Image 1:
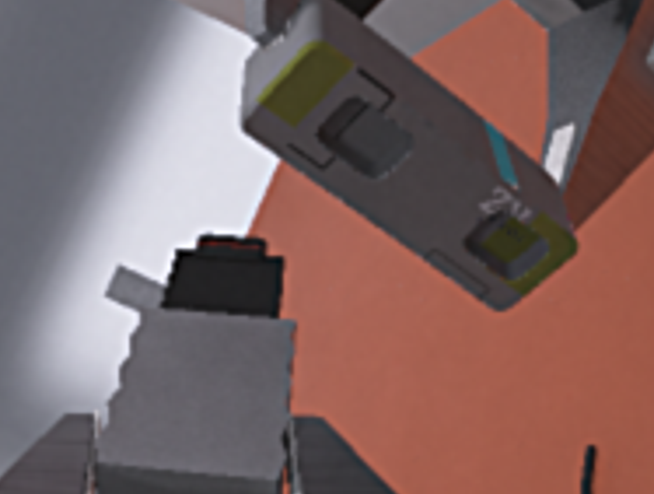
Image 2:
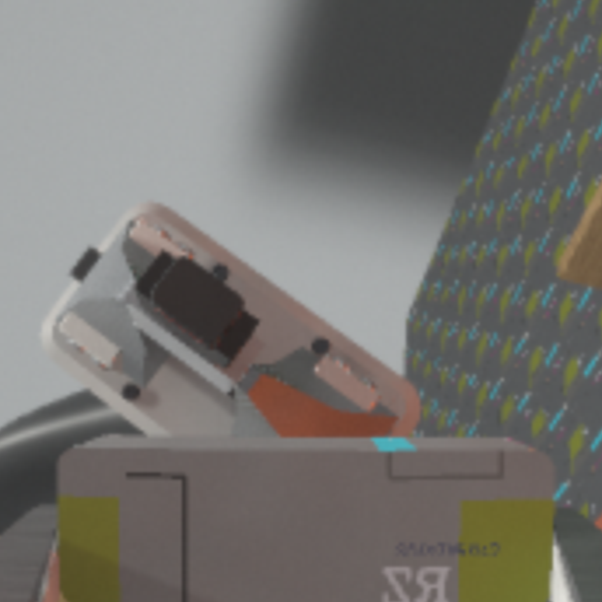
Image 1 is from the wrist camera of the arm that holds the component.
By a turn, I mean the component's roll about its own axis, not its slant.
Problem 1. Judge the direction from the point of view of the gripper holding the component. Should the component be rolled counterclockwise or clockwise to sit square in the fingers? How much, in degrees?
1° counterclockwise
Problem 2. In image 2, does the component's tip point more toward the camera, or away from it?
toward
